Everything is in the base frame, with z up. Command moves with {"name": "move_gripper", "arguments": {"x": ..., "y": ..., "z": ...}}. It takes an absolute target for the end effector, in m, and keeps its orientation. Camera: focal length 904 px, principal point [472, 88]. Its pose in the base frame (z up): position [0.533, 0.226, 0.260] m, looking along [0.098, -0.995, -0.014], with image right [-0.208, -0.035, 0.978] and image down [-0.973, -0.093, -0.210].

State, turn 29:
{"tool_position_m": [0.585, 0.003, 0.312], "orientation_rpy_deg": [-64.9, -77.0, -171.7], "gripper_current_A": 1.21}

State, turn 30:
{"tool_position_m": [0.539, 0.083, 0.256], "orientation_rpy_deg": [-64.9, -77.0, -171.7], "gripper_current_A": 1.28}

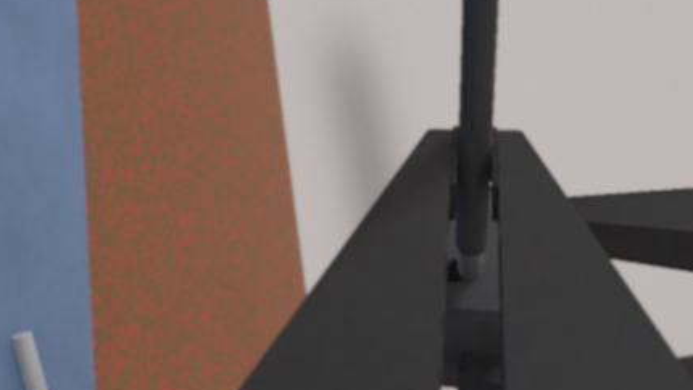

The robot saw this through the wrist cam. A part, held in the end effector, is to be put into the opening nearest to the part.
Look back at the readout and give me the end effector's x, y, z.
[0.539, 0.083, 0.256]
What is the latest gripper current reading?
1.28 A
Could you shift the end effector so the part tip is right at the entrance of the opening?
{"name": "move_gripper", "arguments": {"x": 0.539, "y": 0.083, "z": 0.254}}
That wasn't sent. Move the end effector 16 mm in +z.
{"name": "move_gripper", "arguments": {"x": 0.539, "y": 0.083, "z": 0.272}}
